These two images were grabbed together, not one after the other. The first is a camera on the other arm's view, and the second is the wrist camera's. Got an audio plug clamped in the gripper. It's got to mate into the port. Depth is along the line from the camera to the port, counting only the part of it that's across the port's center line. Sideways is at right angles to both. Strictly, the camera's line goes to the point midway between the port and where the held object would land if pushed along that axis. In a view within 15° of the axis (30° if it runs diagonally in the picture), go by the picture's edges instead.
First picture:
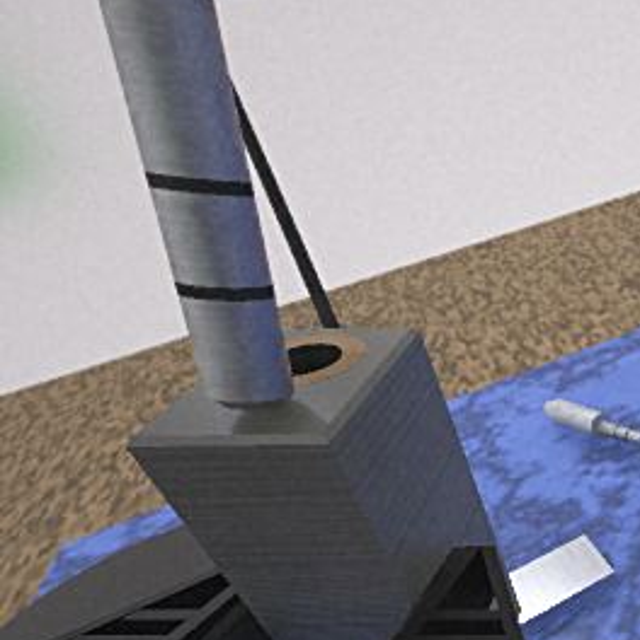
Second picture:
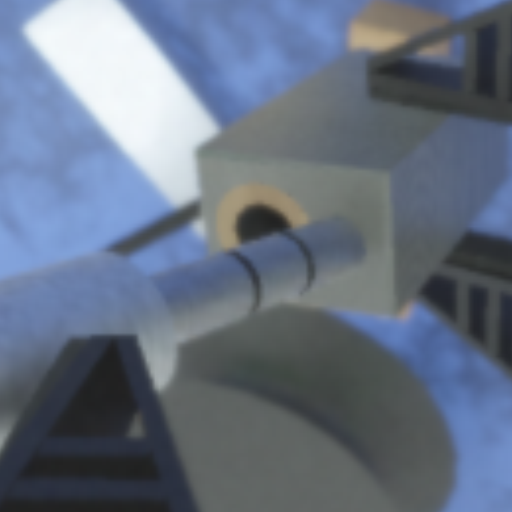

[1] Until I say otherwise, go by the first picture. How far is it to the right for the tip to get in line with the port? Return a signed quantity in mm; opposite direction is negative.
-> 5.2
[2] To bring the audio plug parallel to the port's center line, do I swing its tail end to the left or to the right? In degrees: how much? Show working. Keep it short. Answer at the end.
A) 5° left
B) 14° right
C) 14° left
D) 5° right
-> Tip at x=253, y=402
20 mm back along its center line: x=190, y=138
If it were straight, that would be at x=101, y=141
The difference has a component of 85.6 px to the right
At about 17.12 px/mm, that's 85.6 / 17.12 = 5.0 mm
Its tail end leans asin(5.0 / 20) = 14° that way, so its tip points to the left
=> C
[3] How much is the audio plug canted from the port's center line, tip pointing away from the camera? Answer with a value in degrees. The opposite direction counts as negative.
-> -8
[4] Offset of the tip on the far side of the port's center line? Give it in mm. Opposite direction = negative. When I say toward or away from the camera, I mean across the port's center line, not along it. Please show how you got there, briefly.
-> The first picture: tip at x=253, y=402, port at x=303, y=359
The second picture: tip at x=346, y=243, port at x=265, y=234
Let g be the gap along the axis, d the offset away from the first picture's camera, and s the offset to the right in the first picture
s ≈ -5.2 mm
In the first picture it looks -2.4 mm out along the axis: 0.93 g + 0.37 d + 0.01 s = -2.4
In the second picture it looks -5.7 mm out along the axis: 0.59 g + 0.8 d - 0.07 s = -5.7
Solving: g = 0.7 mm, d = -8.1 mm
=> -8.1
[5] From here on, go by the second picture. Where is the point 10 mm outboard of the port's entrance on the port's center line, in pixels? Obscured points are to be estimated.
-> x=220, y=272
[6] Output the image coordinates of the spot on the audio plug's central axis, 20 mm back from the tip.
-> x=208, y=293
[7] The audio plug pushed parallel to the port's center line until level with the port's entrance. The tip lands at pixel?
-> x=349, y=240
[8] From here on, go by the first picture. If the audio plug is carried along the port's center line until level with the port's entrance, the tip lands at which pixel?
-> x=258, y=410
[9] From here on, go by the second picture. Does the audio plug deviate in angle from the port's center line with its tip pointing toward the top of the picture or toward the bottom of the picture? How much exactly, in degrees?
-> down, 15°
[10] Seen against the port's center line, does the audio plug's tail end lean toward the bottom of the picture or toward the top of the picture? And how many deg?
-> up, 15°
